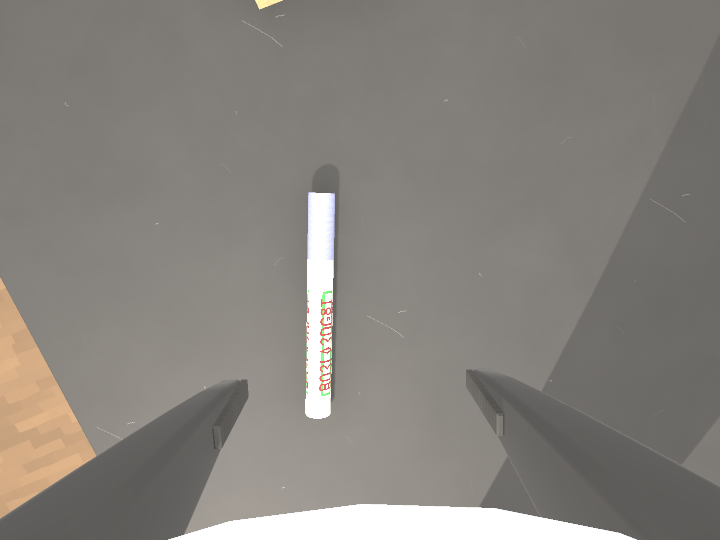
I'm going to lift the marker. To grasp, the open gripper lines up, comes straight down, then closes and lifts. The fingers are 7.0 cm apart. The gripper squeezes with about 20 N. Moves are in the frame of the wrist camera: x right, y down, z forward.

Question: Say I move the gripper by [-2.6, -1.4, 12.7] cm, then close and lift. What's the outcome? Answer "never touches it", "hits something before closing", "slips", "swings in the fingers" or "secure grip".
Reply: never touches it

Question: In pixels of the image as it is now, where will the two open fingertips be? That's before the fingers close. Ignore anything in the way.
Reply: [256, 309] and [374, 304]

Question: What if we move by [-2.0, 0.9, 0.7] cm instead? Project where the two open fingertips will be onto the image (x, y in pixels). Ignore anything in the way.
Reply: [193, 410] and [402, 401]

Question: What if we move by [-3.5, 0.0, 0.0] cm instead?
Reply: [139, 387] and [357, 378]

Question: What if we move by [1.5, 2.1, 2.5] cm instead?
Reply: [303, 427] and [489, 419]
